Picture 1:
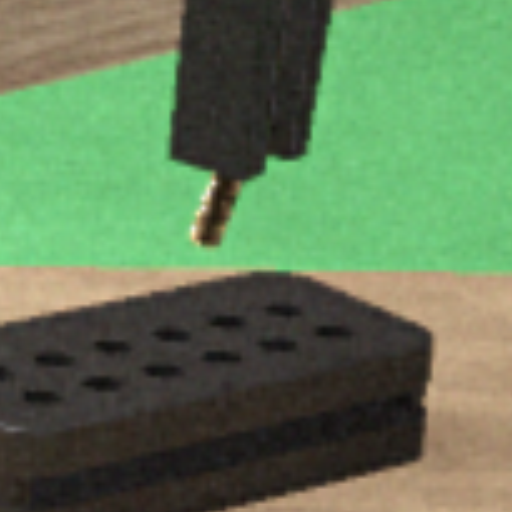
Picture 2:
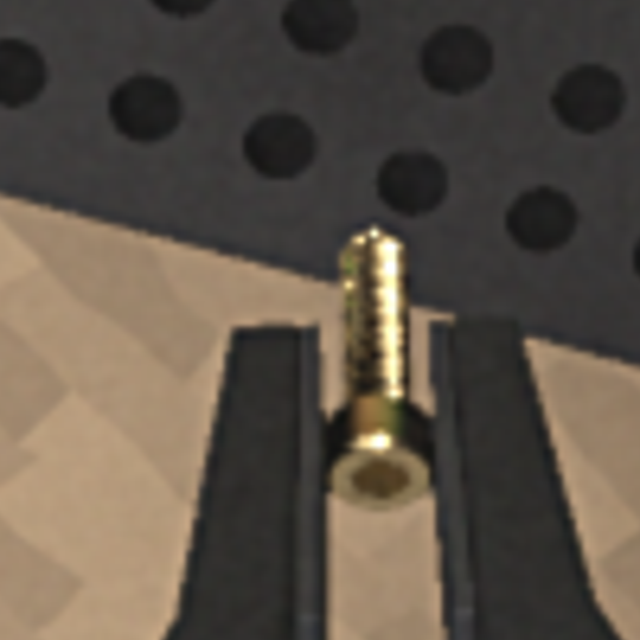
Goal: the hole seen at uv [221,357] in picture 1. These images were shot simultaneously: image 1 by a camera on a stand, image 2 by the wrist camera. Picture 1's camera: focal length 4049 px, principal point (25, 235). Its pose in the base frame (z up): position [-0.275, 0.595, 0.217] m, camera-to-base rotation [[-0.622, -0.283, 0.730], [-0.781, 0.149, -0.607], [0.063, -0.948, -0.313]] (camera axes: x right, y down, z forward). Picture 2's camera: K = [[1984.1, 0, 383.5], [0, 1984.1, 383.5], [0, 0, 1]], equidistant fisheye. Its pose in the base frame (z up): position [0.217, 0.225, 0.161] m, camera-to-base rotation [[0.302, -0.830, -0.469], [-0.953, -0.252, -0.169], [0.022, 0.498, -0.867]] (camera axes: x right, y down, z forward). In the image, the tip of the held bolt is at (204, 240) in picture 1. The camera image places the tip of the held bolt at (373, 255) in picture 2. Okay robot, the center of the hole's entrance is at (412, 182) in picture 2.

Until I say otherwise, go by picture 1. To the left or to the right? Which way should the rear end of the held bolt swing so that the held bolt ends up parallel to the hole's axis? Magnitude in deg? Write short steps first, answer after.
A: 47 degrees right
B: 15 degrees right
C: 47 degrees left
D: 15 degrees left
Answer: Leading end at (204, 240)
10 mm back along its center line: (226, 184)
If it were straight, that would be at (209, 177)
The difference has a component of 17.0 px to the right
At about 6.66 px/mm, that's 17.0 / 6.66 = 2.6 mm
Its rear end leans asin(2.6 / 10) = 15° that way, so its leading end points to the left
Final answer: D
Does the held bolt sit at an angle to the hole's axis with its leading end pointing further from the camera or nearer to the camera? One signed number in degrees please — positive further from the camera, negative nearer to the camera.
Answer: 9
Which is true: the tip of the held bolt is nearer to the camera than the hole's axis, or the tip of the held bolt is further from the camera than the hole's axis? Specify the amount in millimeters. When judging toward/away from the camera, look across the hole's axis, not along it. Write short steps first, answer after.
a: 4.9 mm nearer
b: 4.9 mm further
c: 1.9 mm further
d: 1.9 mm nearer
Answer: Picture 1: leading end at (204, 240), hole at (221, 357)
Picture 2: leading end at (373, 255), hole at (412, 182)
Let g be the gap along the axis, d the offset away from picture 1's camera, and s the offset to the right in picture 1
s ≈ -4.0 mm
In picture 1 it looks 17.4 mm out along the axis: 0.94 g + 0.34 d = 17.4
In picture 2 it looks -3.4 mm across the axis (right is positive): 0.91 d + 0.42 s = -3.4
Solving: g = 19.2 mm, d = -1.9 mm
Final answer: d
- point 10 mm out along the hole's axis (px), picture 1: (226, 296)
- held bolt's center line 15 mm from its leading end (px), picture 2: (378, 401)
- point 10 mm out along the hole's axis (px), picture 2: (417, 233)
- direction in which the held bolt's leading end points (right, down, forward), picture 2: [-0.02, -0.73, 0.68]
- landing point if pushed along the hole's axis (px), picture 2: (369, 155)
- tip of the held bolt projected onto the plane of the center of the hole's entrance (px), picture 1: (194, 359)
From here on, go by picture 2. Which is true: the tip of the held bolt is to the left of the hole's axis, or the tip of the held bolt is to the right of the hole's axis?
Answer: left
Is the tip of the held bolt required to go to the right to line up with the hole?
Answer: yes
